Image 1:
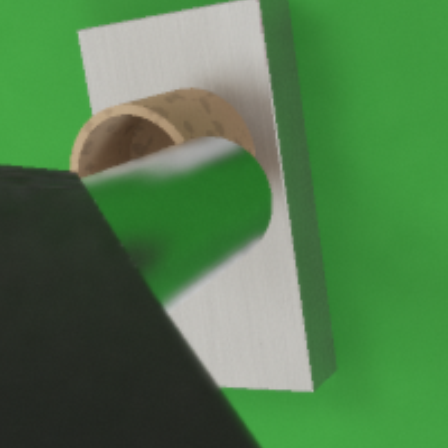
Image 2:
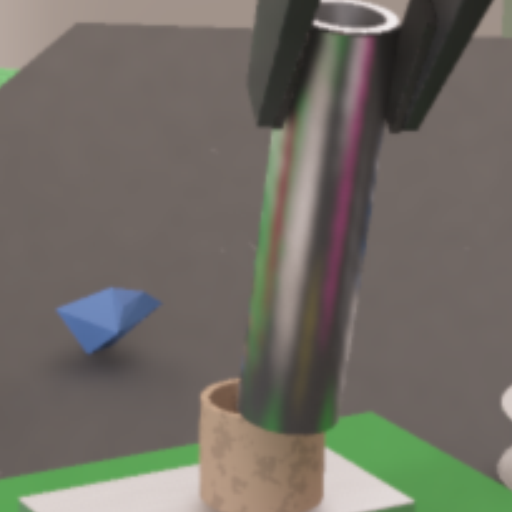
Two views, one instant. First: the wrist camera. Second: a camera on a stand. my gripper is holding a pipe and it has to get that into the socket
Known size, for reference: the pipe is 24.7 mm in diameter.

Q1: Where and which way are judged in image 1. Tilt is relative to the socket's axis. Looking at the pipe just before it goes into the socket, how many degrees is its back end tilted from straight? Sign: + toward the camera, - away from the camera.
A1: +9°

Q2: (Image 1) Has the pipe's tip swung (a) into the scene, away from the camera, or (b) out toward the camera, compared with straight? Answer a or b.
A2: a

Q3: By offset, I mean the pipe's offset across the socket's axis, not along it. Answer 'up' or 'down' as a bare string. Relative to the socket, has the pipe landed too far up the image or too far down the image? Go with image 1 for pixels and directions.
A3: down

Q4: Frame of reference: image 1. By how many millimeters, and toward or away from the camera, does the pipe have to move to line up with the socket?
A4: 17.5 mm away from the camera.
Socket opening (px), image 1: x=131, y=180
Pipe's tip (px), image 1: x=209, y=201
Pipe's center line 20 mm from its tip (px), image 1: x=171, y=221
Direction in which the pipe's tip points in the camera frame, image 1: [0.40, -0.24, 0.89]
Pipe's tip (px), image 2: x=287, y=410
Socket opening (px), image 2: x=263, y=397
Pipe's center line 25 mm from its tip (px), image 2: x=301, y=315
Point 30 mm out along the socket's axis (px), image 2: x=265, y=280
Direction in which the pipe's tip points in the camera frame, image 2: [-0.10, 0.87, 0.48]
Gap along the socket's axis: 3.5 mm
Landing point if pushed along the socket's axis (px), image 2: x=287, y=424
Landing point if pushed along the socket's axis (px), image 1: x=218, y=197
